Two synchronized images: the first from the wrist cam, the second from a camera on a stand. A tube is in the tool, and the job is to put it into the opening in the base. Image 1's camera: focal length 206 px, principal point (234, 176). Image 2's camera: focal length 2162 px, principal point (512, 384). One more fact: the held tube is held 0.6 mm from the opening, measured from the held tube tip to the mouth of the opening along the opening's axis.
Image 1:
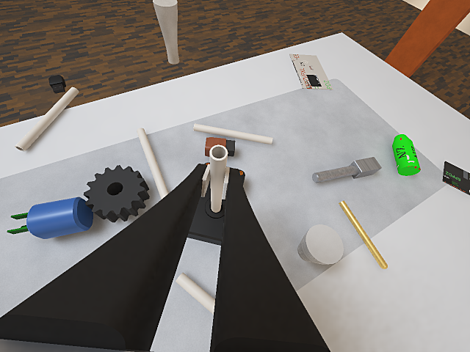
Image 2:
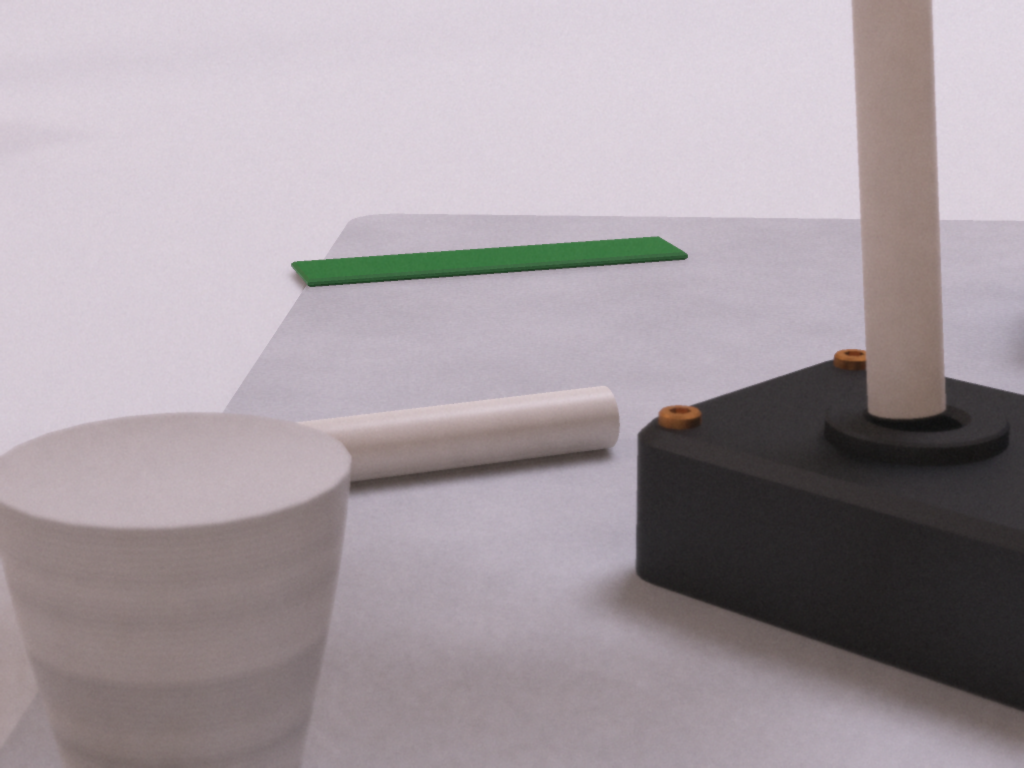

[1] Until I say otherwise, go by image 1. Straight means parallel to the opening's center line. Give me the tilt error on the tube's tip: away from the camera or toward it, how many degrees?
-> Away from the camera, 6°

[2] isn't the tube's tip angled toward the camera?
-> no

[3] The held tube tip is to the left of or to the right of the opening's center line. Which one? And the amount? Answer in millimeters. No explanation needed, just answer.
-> 0 mm

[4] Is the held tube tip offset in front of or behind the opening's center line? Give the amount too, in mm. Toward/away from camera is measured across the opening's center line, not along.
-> in front, 1 mm

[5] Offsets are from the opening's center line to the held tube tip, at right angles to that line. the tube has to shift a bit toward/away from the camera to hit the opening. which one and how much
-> away, 1 mm

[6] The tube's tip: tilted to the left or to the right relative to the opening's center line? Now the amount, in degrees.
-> right, 1 degree
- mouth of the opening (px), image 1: (216, 206)
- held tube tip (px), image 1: (215, 207)
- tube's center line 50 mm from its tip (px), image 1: (216, 189)
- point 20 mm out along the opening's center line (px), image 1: (217, 198)
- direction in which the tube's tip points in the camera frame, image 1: [-0.10, 0.41, 0.91]
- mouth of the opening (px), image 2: (916, 416)
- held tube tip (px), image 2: (906, 409)
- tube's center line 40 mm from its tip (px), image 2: (894, 76)
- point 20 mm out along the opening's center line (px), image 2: (925, 253)
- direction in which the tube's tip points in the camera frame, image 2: [0.08, 0.97, 0.22]
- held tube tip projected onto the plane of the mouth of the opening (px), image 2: (906, 413)
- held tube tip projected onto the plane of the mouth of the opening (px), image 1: (215, 208)
